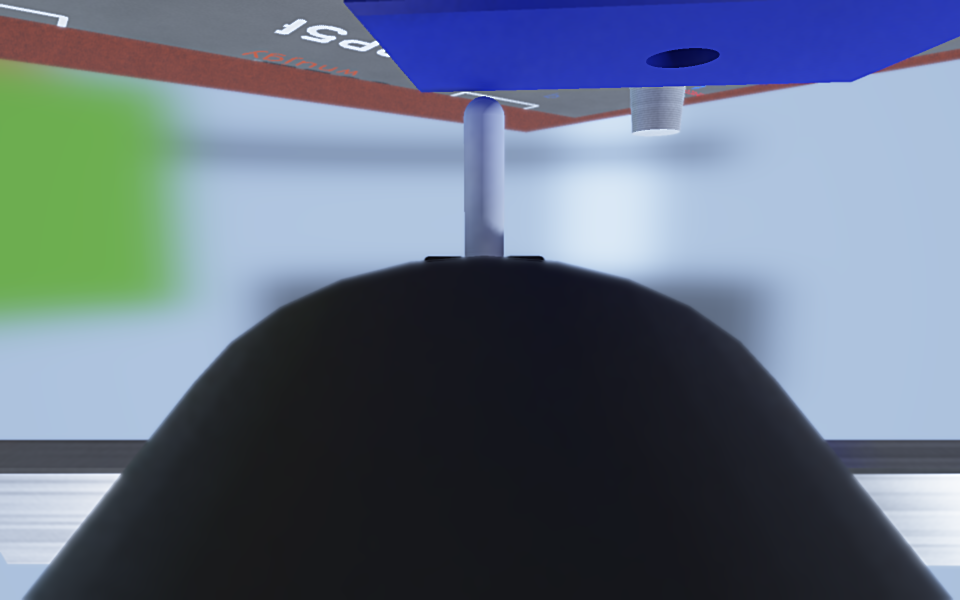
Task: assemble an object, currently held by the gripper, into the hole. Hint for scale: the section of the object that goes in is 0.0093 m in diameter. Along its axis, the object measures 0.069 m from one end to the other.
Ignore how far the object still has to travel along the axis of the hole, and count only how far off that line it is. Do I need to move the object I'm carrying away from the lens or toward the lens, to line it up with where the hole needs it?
I need to move it toward the lens.

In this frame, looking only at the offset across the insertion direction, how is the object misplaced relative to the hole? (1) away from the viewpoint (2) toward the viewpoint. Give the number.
1

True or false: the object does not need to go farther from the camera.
True

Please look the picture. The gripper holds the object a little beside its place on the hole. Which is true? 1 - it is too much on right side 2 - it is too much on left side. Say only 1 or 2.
2

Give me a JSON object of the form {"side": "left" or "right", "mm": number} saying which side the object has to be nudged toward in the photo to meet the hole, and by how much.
{"side": "right", "mm": 39}
